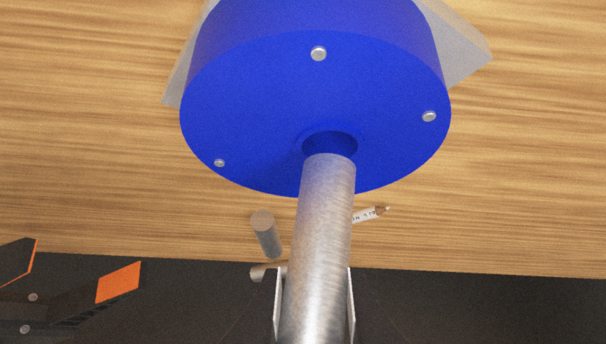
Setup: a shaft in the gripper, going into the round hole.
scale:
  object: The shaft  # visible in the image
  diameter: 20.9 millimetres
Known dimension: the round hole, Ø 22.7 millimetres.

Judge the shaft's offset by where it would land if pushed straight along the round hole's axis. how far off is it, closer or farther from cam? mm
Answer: farther, 2 mm
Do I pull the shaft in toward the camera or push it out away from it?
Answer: Pull it in toward the camera, 2 mm.
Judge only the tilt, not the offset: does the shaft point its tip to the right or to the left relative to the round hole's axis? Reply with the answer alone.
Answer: right
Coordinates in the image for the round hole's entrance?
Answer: (329, 147)
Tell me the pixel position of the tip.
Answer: (329, 167)
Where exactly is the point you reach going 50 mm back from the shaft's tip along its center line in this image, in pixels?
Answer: (314, 297)
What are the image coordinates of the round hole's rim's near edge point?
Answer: (329, 130)
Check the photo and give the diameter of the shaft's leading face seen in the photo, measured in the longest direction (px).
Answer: 52 px
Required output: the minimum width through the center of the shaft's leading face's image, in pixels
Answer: 27 px
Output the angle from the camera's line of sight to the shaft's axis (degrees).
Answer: 59°
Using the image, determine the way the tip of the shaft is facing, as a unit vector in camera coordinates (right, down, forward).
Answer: [0.14, -0.86, 0.48]
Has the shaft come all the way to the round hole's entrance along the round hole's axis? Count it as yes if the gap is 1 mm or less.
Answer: no
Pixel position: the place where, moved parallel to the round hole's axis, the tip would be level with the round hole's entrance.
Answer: (329, 151)
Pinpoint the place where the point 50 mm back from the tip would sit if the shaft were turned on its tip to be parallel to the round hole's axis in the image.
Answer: (333, 298)
